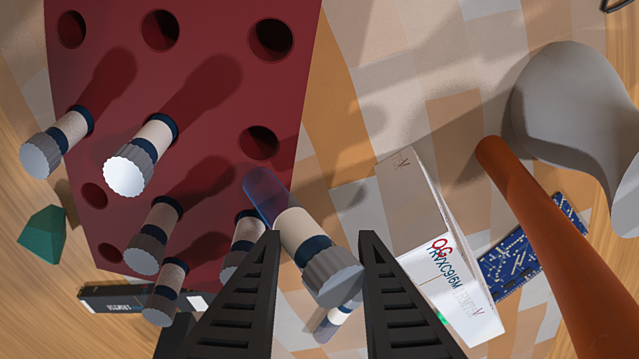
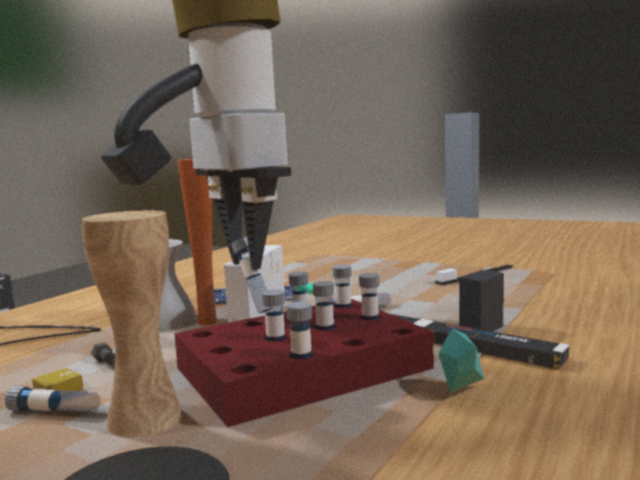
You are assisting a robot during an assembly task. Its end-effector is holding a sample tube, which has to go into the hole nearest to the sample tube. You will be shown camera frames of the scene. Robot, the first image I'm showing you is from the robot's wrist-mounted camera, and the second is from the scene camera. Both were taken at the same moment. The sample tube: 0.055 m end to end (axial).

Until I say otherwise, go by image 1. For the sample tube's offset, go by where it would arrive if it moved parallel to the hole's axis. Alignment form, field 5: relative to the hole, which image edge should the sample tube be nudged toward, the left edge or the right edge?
Left edge
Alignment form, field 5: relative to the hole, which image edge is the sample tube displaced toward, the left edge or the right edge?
Right edge
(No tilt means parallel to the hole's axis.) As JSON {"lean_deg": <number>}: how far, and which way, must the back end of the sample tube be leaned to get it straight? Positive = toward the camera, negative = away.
{"lean_deg": -11}
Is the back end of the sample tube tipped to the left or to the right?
right
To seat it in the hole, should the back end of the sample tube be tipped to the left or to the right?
left
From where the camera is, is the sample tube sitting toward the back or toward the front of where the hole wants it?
back
